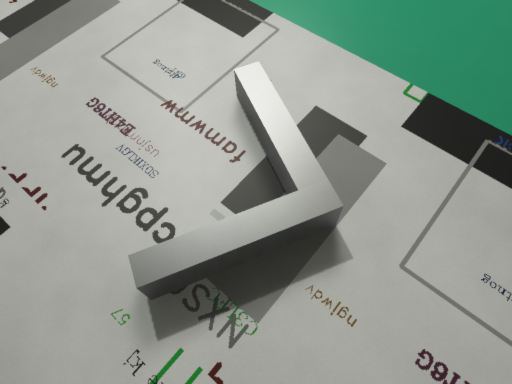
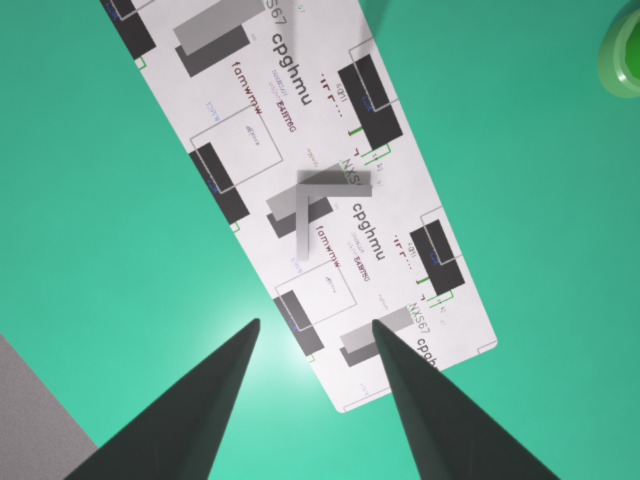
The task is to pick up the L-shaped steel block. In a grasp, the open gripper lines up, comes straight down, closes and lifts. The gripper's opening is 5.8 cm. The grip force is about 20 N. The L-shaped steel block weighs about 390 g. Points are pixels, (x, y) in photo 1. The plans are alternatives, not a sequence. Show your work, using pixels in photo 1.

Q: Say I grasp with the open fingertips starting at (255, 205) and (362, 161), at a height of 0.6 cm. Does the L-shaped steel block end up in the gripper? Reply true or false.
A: Way in: clear.
The fingers overlap it by 1.5 cm from their tips.
Width at the pads: 1.4 cm
Once gripped, the pads press on it head-on.
Weight: about 390 g
Center of mass: (258, 184), 2.1 cm horizontally from the middle of where it's gripped
The pads can hold that.
Answer: true

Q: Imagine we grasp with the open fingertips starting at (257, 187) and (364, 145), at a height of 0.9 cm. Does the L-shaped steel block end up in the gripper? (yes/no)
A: Way in: clear.
The fingers overlap it by 1.2 cm from their tips.
Width at the pads: 1.4 cm
Once gripped, the pads press on it head-on.
Weight: about 390 g
Center of mass: (258, 184), 2.0 cm horizontally from the middle of where it's gripped
The pads can hold that.
Answer: yes

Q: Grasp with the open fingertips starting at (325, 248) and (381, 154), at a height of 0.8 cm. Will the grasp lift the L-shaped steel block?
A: Way in: clear.
The fingers overlap it by 1.3 cm from their tips.
They only catch its edge, so the first finger pushes it aside.
Answer: No.
